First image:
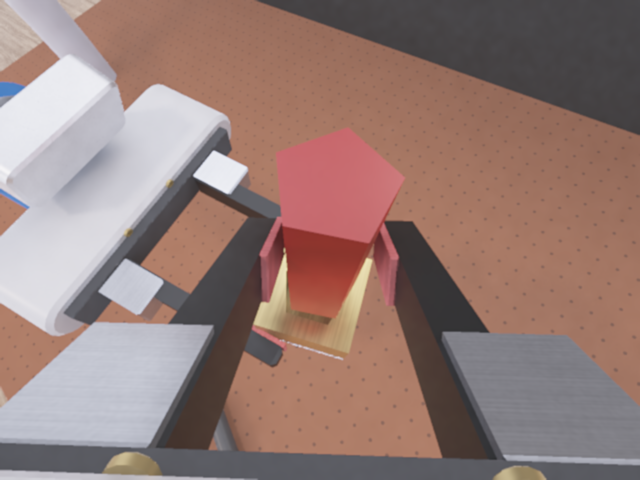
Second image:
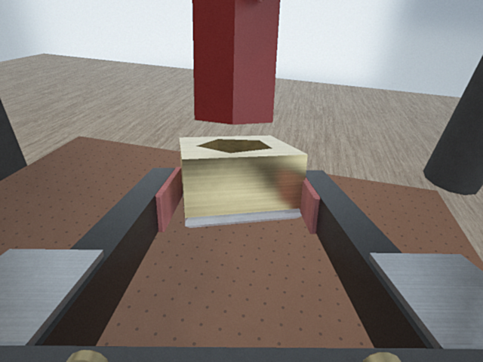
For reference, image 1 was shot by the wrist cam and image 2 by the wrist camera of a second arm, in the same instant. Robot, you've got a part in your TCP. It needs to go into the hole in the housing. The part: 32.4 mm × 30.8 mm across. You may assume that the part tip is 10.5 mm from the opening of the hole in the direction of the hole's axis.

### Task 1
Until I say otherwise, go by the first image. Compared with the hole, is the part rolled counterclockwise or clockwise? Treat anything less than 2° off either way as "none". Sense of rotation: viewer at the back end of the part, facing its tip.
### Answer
counterclockwise

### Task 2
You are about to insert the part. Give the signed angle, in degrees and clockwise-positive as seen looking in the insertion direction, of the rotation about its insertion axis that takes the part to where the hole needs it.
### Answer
+5°
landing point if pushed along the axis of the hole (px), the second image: (233, 144)
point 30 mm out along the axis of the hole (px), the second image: (235, 71)
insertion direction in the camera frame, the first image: [-0.06, 0.40, 0.92]

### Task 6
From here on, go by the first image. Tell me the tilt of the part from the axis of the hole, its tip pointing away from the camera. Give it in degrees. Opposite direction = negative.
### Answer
+1
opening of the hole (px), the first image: (315, 290)
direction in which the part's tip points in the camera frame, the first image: [-0.05, 0.38, 0.92]
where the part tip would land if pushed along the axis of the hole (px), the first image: (318, 290)
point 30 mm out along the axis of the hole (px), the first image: (318, 270)
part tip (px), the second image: (233, 120)
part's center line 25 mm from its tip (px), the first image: (322, 266)
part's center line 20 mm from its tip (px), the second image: (235, 70)
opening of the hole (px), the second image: (235, 144)
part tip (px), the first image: (319, 284)
